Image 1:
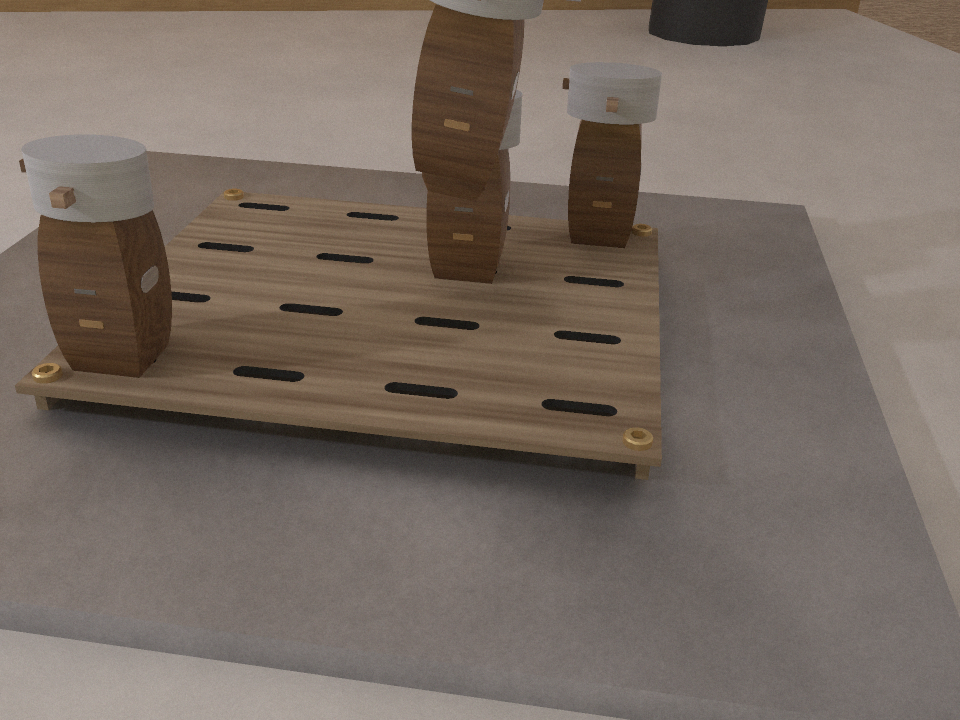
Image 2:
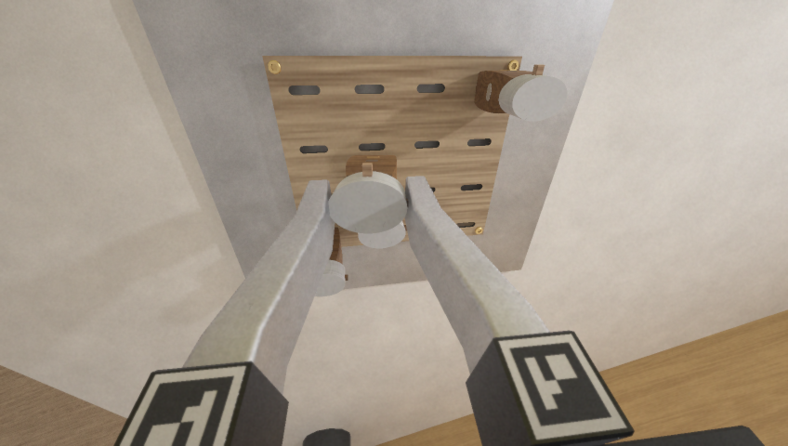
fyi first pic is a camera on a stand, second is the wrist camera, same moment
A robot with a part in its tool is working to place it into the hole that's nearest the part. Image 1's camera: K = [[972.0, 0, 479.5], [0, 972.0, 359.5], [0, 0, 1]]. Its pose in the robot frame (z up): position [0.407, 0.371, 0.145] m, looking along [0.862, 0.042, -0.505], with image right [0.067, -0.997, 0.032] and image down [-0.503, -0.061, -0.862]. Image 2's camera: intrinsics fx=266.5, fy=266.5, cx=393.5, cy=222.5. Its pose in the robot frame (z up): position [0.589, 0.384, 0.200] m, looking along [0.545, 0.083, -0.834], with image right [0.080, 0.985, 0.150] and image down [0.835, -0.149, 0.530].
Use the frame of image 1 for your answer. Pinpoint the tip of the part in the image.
[452, 193]
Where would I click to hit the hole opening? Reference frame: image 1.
[446, 323]
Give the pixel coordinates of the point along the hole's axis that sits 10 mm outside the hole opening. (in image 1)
[447, 290]
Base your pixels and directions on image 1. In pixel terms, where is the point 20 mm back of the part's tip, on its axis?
[462, 122]
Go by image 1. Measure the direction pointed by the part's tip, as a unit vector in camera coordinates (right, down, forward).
[-0.15, 0.77, 0.63]
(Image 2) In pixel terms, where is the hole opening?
[372, 146]
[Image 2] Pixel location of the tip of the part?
[376, 167]
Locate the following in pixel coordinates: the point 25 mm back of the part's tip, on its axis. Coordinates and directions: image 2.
[373, 179]
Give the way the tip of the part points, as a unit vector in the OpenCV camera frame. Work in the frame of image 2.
[-0.01, -0.42, 0.91]
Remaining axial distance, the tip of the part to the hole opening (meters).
0.038 m
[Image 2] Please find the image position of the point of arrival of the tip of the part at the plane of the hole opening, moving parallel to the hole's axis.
[371, 147]
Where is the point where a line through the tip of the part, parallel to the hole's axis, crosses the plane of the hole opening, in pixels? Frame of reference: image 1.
[449, 322]
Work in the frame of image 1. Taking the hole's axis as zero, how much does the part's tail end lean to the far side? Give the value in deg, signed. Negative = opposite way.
-9
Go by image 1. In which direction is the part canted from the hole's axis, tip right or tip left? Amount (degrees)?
6 degrees left
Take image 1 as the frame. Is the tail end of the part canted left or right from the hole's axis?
Right
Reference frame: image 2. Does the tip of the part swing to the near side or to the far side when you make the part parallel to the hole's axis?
Near side
